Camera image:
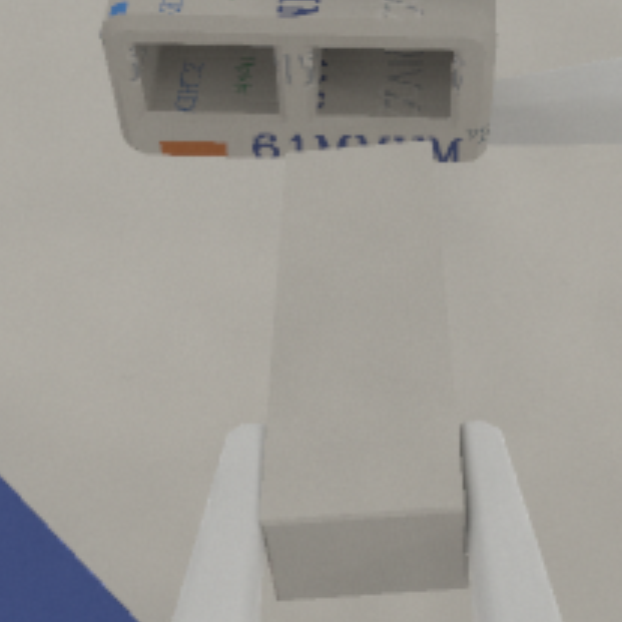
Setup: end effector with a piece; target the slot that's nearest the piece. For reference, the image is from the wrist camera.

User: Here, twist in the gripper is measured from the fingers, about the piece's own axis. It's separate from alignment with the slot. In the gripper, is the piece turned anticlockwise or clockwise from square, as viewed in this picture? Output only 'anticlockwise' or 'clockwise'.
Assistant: anticlockwise
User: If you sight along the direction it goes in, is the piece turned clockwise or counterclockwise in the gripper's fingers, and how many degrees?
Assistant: Counterclockwise, 5 degrees
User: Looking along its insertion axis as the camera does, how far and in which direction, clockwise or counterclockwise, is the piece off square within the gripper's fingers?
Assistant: It's 5° counterclockwise off square in the fingers.
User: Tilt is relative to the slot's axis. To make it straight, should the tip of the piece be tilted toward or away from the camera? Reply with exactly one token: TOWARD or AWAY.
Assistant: TOWARD
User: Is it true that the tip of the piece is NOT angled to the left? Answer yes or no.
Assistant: no
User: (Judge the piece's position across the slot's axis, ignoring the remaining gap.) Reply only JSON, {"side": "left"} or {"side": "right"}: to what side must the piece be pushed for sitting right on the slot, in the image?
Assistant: {"side": "right"}
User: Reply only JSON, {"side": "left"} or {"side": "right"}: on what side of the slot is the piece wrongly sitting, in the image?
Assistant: {"side": "left"}
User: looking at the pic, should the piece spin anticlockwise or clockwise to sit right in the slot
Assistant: clockwise
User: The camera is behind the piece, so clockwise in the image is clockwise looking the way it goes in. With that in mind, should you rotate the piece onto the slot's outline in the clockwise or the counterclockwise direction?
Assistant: Rotate it in the clockwise direction.
